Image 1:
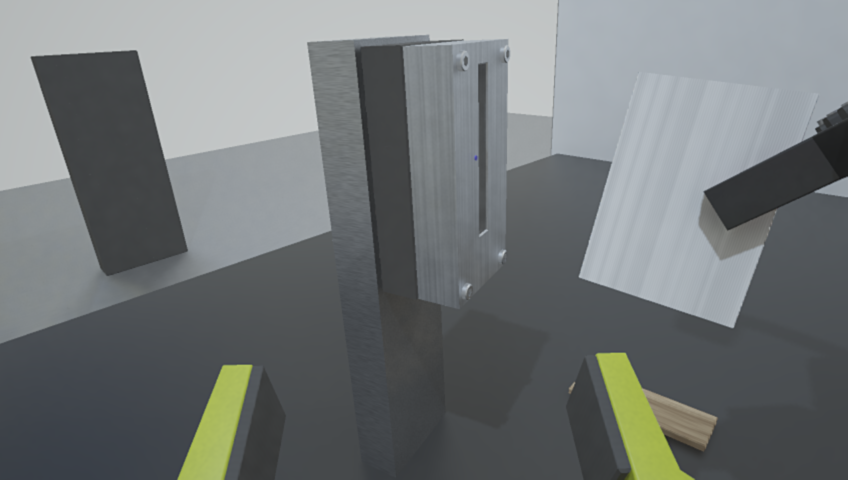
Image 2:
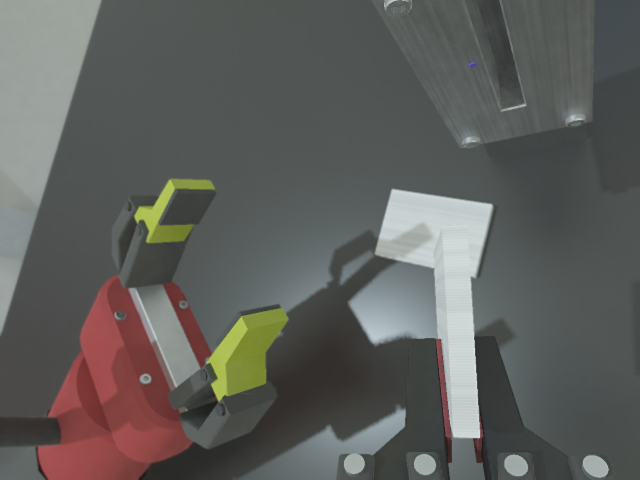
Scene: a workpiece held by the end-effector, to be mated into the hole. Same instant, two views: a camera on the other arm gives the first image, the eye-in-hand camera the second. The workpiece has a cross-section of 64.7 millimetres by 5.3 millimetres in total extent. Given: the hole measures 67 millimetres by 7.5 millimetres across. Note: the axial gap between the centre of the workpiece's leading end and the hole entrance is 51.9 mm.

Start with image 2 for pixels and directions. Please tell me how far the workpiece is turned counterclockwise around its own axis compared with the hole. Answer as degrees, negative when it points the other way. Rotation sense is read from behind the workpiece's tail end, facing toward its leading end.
-16
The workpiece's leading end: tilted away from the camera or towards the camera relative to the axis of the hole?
towards
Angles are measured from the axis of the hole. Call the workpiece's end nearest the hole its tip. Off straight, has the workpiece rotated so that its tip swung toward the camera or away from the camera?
Toward the camera
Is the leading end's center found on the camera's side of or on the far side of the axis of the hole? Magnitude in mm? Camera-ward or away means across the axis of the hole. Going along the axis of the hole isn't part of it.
far side, 2.8 mm
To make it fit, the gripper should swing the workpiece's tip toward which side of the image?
Left
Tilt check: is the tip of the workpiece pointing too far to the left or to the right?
right
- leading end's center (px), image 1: [609, 179]
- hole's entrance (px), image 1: [483, 153]
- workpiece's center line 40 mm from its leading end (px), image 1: [755, 212]
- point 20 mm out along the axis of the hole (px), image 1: [532, 157]
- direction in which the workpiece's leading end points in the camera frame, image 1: [-0.83, -0.29, 0.48]
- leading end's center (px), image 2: [446, 240]
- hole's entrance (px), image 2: [498, 57]
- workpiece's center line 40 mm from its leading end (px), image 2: [454, 387]
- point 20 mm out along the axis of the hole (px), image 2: [505, 121]
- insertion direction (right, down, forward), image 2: [-0.02, -0.97, 0.24]
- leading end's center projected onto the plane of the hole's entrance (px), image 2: [433, 75]
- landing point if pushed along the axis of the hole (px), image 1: [461, 165]
